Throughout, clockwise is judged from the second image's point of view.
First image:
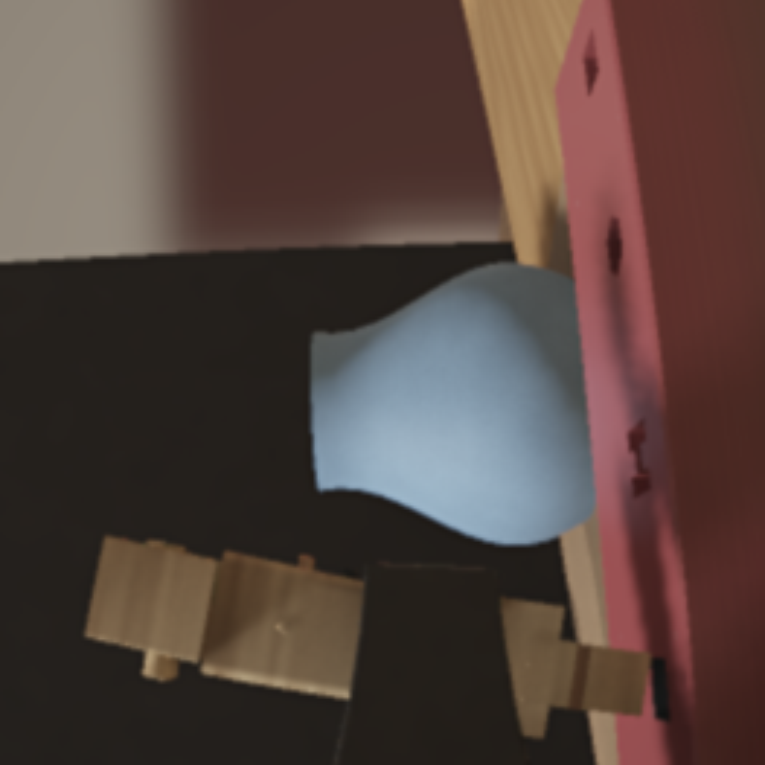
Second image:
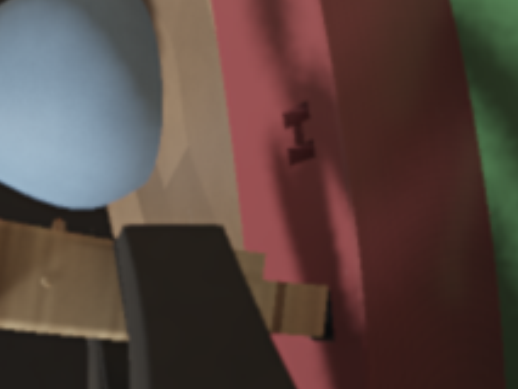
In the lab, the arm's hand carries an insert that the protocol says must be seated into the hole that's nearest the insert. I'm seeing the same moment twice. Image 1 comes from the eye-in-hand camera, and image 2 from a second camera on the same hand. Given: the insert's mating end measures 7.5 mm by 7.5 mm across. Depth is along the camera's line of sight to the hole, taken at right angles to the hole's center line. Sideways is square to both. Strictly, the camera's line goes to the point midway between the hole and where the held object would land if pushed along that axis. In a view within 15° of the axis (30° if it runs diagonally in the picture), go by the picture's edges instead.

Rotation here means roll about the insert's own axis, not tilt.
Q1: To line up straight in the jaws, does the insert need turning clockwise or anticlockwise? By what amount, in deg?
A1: 31.3° anticlockwise
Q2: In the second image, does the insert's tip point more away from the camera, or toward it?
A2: Away
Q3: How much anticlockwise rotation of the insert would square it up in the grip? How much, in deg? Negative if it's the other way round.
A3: 31.3
